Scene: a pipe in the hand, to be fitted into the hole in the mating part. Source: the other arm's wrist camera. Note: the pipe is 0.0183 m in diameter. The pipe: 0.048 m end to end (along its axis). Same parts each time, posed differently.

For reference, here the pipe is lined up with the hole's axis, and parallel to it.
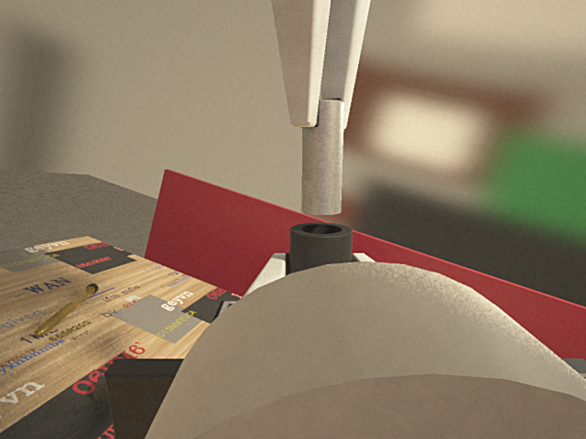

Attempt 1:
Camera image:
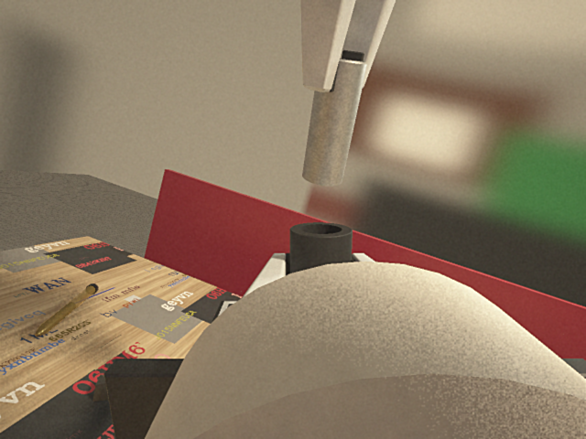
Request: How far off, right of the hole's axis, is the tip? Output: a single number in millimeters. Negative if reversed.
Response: 0.1

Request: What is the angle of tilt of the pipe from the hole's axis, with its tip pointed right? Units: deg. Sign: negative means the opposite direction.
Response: -8

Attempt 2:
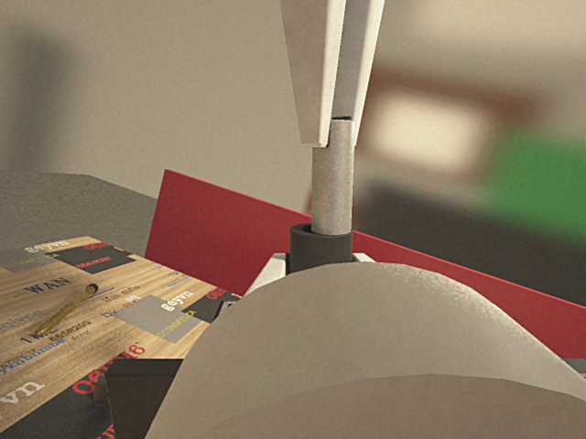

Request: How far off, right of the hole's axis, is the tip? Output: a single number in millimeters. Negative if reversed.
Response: 4.7

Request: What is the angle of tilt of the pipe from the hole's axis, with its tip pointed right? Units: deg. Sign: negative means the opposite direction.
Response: 0

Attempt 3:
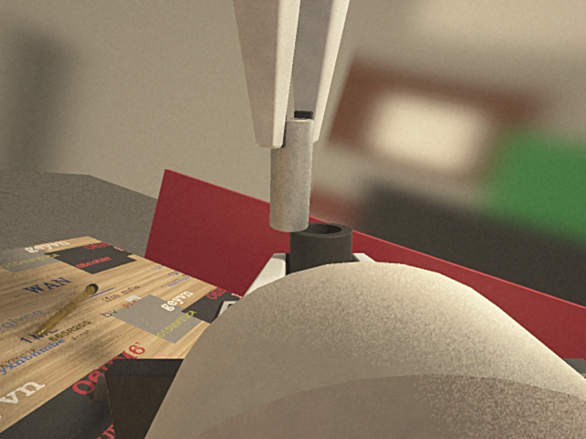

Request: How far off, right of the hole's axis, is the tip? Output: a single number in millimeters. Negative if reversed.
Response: -15.2

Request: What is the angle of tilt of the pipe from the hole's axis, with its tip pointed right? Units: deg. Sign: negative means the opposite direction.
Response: -2

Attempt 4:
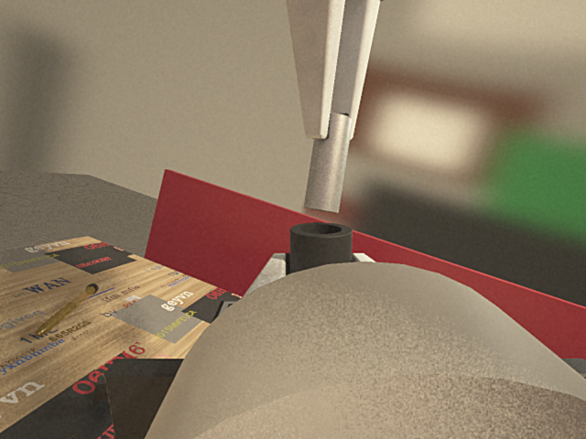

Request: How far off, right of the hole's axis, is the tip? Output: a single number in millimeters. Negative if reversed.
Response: -0.2

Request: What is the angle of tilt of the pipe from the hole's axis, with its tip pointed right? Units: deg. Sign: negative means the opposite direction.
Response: -8

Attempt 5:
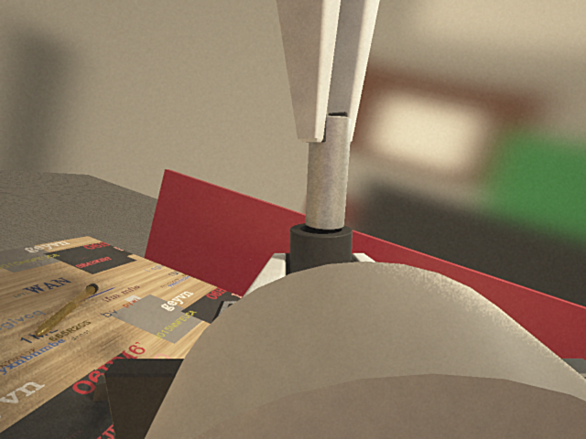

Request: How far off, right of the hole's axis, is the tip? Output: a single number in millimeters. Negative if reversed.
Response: 1.7

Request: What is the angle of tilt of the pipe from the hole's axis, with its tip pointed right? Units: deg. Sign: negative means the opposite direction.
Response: -2

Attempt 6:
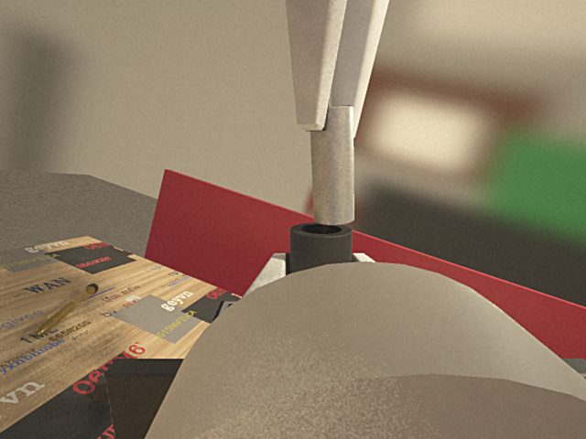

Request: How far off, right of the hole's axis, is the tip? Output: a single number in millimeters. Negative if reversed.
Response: 6.0

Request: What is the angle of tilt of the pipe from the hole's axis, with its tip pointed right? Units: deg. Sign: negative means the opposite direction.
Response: 3

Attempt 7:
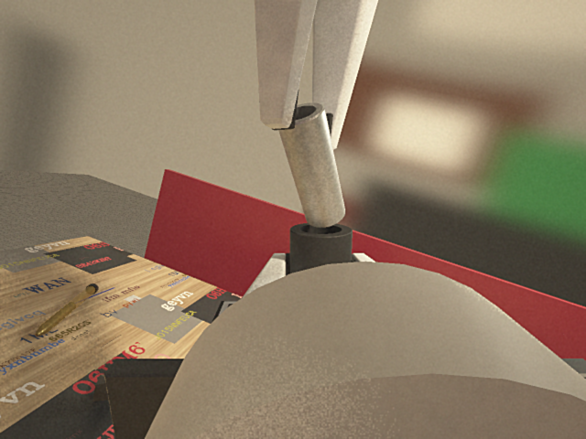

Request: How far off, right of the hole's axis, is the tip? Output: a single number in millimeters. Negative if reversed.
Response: 1.9

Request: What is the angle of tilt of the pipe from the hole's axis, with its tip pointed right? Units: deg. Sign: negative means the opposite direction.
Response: 12
